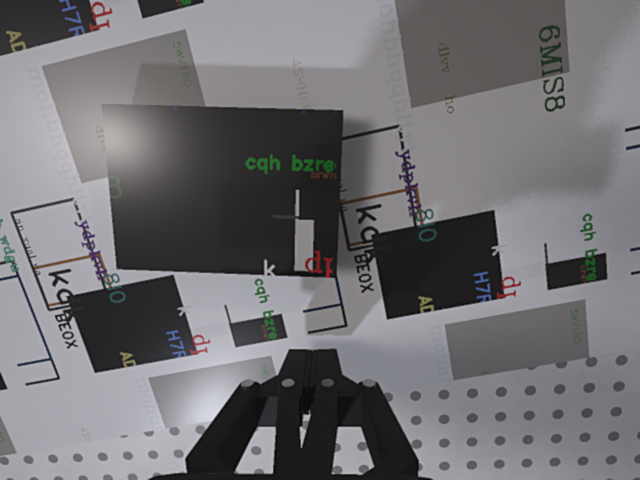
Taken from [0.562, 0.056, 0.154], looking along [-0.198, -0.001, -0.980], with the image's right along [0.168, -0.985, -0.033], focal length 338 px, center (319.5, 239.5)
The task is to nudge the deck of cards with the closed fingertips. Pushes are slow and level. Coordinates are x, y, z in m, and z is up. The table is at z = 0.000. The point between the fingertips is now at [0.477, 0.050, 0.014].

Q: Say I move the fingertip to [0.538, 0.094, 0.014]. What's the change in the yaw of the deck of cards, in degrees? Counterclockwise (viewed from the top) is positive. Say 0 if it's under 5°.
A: 0

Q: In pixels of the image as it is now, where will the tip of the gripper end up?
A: [231, 215]
